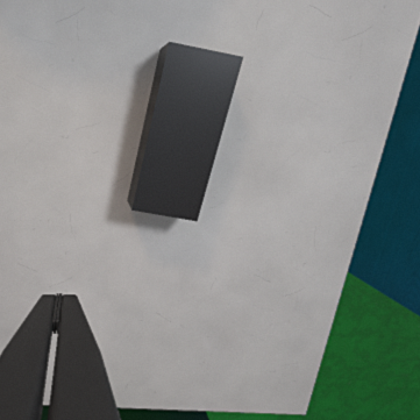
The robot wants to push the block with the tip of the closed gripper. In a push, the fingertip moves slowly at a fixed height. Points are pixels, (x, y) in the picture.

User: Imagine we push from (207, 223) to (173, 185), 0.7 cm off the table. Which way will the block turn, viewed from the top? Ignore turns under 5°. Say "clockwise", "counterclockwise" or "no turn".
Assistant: clockwise
